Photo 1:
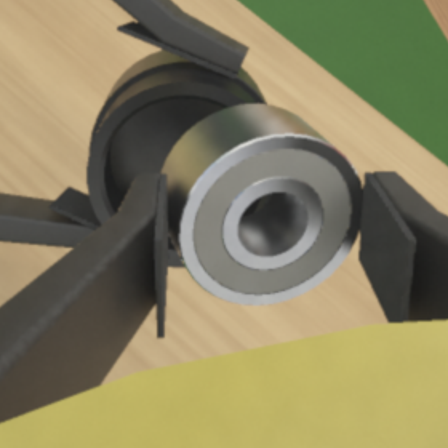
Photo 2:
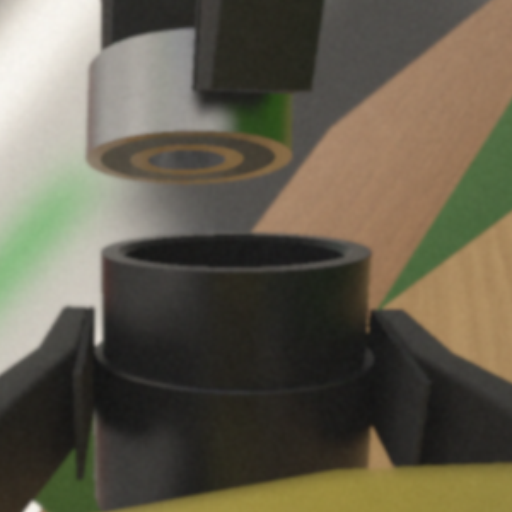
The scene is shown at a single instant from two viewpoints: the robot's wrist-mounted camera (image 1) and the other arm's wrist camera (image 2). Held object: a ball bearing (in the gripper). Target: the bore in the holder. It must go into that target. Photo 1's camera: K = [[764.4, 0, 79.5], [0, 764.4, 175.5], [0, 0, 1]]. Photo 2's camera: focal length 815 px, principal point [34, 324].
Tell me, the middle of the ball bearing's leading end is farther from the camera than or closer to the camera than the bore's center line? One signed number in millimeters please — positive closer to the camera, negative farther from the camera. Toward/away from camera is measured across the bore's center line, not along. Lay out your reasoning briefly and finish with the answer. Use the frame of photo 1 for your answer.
Photo 1: leading end at [243, 187], bore at [183, 178]
Photo 2: leading end at [186, 160], bore at [231, 248]
Let g be the gap along the axis, d the offset away from photo 1's camera, and s the offset to the right in photo 1
s ≈ 11.5 mm
In photo 1 it looks 1.4 mm out along the axis: 0.3 g + 0.95 d - 0.12 s = 1.4
In photo 2 it looks 14.5 mm out along the axis: 0.99 g + 0.08 d + 0.12 s = 14.5
Solving: g = 13.4 mm, d = -1.3 mm
Answer: 1.3
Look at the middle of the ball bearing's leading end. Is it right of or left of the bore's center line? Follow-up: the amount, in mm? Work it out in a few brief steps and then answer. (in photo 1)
Leading end at [243, 187], bore at [183, 178]
Gap along the axis ≈ 13.3 mm
Pushed straight in, it lands at [238, 167]
Its miss has a component of 56.5 px right
Scale that way ≈ 4.9 px/mm
Offset = 56.5 / 4.9 = 11.5 mm
Answer: 11.5 mm right
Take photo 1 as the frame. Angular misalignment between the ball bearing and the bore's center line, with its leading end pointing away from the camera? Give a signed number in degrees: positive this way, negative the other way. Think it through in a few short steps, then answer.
Leading end at [243, 187]
10 mm back along its center line: [262, 211]
If it were straight, that would be at [247, 204]
The difference has a component of 8.7 px farther from the camera
At about 5.33 px/mm, that's 8.7 / 5.33 = 1.6 mm
Its back end leans asin(1.6 / 10) = 9° that way, so its leading end points closer to the camera
Answer: -9
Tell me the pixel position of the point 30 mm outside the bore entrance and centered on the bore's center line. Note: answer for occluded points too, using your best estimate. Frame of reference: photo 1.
[182, 230]
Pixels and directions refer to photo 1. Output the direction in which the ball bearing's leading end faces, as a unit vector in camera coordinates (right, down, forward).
[-0.14, -0.41, 0.90]
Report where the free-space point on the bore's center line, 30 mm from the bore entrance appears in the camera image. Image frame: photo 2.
[235, 46]
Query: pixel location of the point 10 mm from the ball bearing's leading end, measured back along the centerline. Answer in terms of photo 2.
[187, 100]
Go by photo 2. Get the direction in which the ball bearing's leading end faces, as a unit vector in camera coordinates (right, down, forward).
[-0.03, 1.00, -0.06]
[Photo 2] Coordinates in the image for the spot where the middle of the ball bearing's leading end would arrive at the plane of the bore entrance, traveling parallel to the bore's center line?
[185, 241]
